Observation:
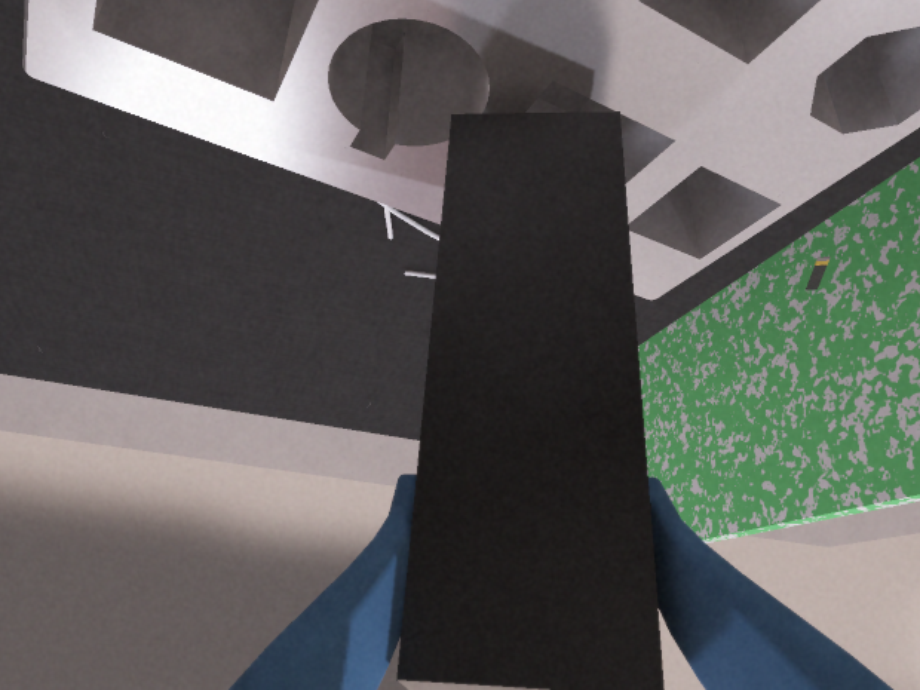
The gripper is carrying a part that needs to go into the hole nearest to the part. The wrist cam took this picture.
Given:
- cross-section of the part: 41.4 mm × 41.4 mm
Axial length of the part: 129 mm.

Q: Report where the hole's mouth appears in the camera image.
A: x=569, y=159
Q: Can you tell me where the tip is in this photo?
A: x=533, y=172
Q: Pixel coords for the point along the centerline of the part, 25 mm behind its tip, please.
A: x=532, y=245
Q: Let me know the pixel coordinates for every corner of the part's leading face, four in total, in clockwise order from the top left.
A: x=451, y=114, x=620, y=111, x=603, y=222, x=462, y=222
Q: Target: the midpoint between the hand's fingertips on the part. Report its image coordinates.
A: x=527, y=509
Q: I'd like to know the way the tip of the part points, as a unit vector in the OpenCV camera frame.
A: [0.06, -0.85, 0.52]
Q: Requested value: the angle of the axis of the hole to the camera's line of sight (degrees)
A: 47.5
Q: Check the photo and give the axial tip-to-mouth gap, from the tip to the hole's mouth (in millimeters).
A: 11.5
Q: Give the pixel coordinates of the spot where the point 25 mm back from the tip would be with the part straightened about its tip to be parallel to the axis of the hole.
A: x=536, y=247
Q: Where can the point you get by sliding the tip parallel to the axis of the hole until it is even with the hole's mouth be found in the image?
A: x=532, y=141
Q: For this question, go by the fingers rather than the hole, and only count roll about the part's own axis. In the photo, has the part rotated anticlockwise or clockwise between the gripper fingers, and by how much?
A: It has rotated 2.9° anticlockwise between the fingers.
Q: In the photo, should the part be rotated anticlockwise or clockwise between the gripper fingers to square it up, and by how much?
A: It should be rotated 2.9° clockwise between the fingers.
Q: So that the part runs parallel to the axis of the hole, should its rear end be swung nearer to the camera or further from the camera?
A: Further
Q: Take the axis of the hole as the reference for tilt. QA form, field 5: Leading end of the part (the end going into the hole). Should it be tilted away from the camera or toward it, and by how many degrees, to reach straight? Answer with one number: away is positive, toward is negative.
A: -2.3°
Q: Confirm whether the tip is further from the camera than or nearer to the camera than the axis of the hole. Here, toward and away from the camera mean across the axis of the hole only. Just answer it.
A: Nearer
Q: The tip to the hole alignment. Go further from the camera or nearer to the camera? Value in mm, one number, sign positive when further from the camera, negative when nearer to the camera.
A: 8.6
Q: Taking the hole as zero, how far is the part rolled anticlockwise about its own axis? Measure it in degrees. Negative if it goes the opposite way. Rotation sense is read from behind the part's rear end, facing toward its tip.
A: 33.6
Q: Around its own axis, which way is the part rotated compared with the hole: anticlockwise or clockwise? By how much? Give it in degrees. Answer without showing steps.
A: 33.6 deg anticlockwise
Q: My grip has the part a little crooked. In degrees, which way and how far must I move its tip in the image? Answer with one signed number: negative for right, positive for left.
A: 2.0°
